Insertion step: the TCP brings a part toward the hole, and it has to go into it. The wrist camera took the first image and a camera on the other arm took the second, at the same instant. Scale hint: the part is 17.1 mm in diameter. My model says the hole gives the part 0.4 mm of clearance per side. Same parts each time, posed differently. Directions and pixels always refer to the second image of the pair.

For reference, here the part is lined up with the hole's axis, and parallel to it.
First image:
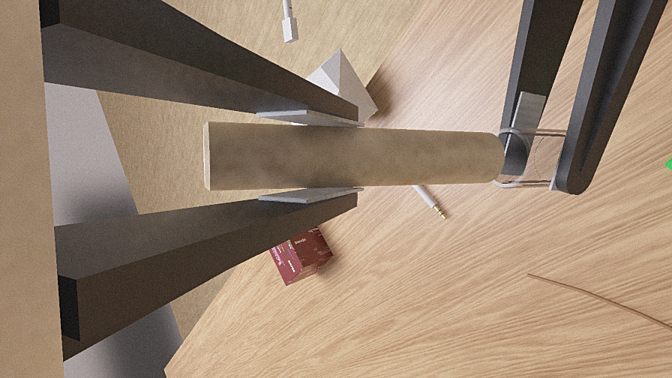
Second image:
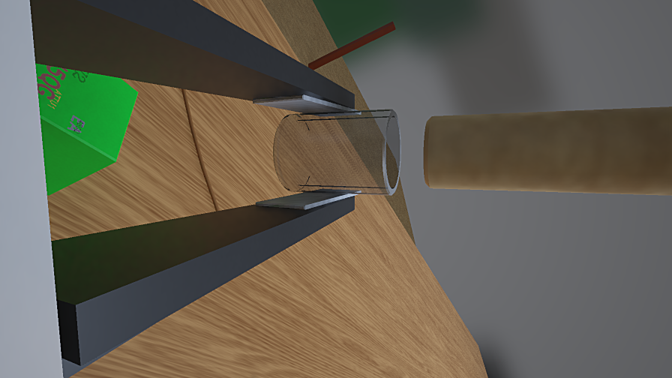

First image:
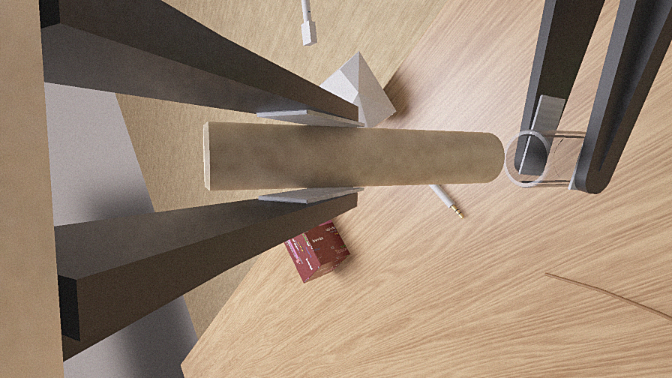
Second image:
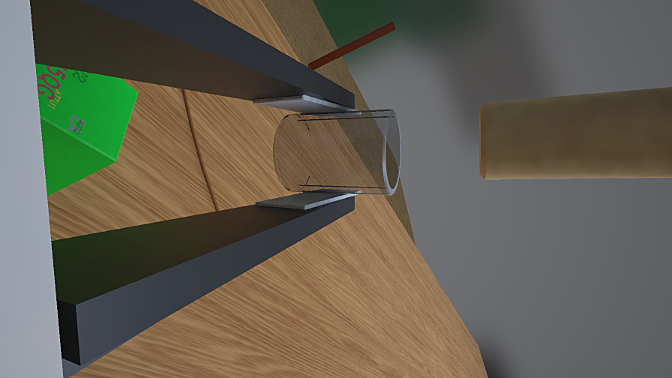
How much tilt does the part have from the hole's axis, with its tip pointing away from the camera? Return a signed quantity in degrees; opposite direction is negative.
0

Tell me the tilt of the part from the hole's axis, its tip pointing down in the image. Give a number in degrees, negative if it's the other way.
2
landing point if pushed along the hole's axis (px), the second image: (393, 143)

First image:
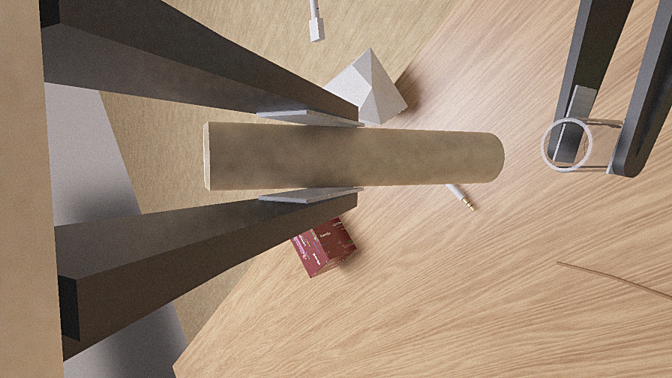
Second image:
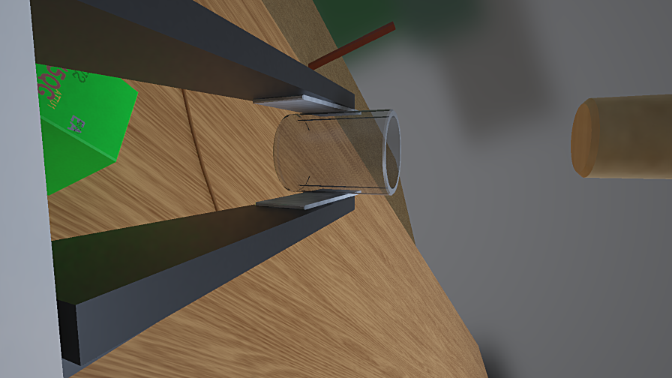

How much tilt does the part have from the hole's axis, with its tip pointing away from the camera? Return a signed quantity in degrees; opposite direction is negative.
0

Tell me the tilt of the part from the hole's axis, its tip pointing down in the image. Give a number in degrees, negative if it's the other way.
0
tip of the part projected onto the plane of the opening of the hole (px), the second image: (397, 141)

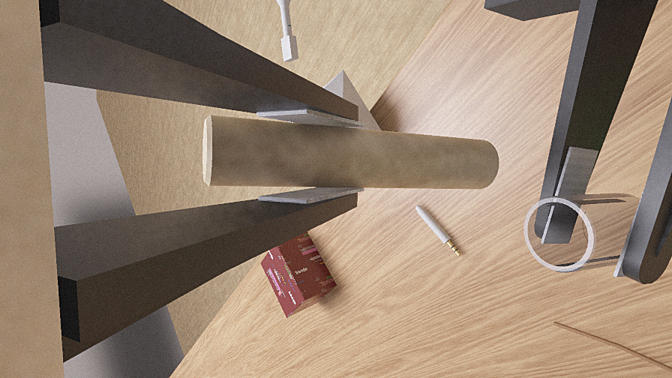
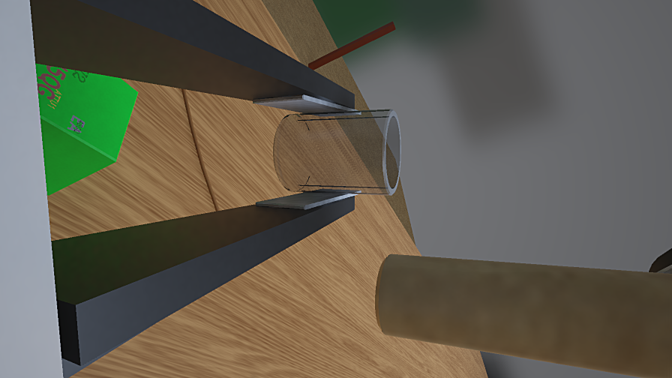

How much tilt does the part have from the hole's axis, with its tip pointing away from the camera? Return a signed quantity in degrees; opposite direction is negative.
3

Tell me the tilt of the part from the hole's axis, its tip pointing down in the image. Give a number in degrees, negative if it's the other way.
2
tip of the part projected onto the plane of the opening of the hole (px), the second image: (380, 292)

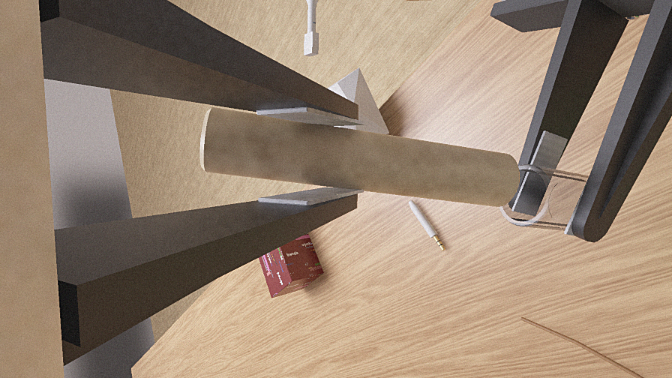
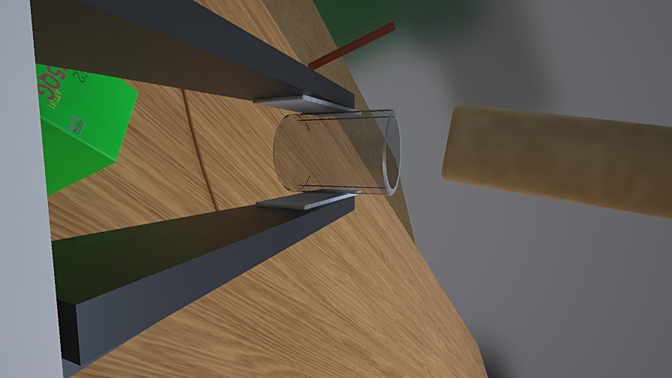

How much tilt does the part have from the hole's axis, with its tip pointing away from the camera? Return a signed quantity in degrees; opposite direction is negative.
-2

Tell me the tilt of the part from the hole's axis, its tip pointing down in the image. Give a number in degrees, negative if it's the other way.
-9
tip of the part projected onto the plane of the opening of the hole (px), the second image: (390, 143)

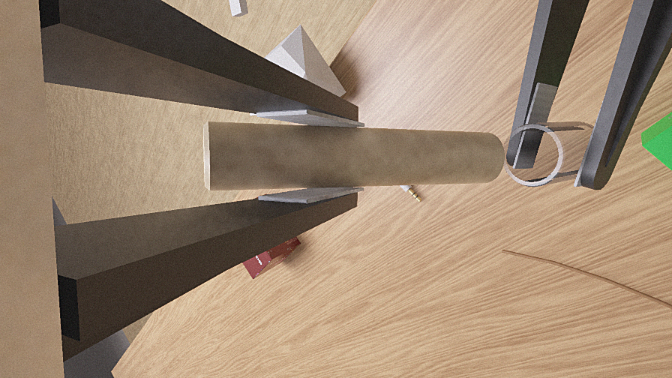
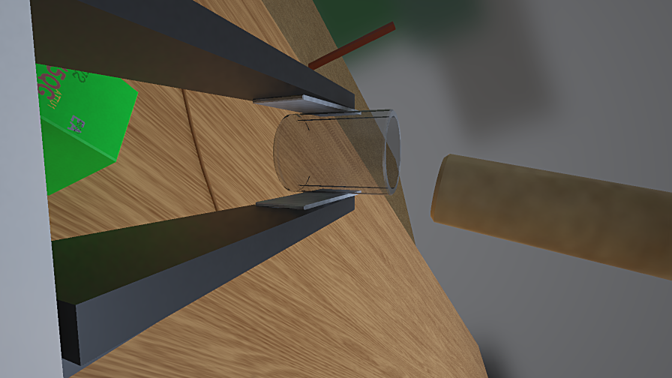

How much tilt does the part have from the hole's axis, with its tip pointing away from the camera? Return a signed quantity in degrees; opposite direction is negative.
1

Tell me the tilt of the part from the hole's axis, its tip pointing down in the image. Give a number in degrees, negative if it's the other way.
-11
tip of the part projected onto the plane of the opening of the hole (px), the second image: (395, 186)
